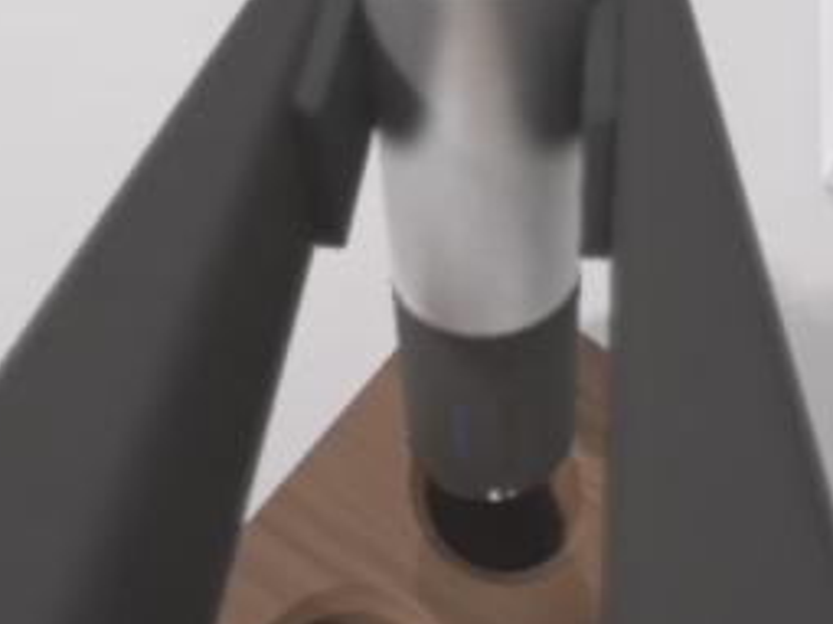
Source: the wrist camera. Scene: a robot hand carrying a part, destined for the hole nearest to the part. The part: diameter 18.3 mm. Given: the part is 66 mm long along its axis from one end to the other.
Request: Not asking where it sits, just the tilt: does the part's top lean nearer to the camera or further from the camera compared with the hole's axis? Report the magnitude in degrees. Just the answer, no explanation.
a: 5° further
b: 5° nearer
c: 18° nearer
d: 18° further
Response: a

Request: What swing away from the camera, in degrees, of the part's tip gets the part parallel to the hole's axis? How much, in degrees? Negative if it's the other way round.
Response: +5

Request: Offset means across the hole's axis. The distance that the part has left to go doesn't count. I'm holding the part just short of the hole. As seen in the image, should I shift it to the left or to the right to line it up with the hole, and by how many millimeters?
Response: To the right, 4 mm

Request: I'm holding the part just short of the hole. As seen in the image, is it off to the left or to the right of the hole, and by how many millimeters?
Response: To the left, 4 mm

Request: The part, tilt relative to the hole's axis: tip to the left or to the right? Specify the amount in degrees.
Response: 14° right

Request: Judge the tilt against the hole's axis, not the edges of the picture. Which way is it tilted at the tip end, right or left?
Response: right

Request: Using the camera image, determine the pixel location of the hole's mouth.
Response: (507, 479)

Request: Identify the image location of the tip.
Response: (491, 422)

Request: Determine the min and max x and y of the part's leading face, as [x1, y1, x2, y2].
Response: [405, 351, 575, 501]

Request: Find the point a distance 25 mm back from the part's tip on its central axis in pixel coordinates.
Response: (486, 264)

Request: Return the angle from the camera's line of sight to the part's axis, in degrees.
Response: 34

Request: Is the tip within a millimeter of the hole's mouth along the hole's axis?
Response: no

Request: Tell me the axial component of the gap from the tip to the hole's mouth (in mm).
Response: 13

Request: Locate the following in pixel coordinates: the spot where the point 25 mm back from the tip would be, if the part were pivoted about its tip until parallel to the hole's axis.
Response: (538, 304)

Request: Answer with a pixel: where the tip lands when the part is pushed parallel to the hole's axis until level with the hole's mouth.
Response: (471, 473)
